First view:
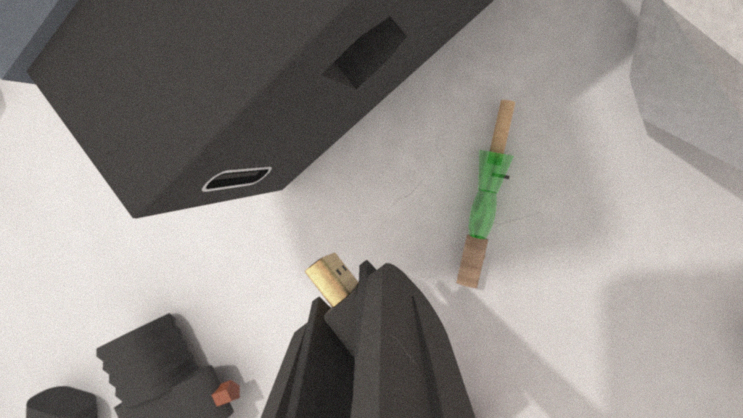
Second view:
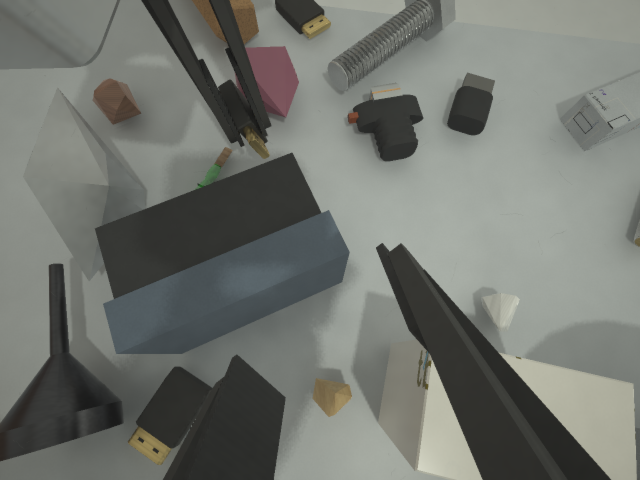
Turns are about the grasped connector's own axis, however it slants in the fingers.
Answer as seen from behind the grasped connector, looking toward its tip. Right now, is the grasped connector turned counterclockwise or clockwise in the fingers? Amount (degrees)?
clockwise, 11°

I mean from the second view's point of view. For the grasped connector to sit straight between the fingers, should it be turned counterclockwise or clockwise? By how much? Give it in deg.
clockwise, 11°

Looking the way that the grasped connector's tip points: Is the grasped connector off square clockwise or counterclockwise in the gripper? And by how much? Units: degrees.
clockwise, 11°

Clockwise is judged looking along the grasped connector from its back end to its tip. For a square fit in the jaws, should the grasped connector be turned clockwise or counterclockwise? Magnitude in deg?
counterclockwise, 11°
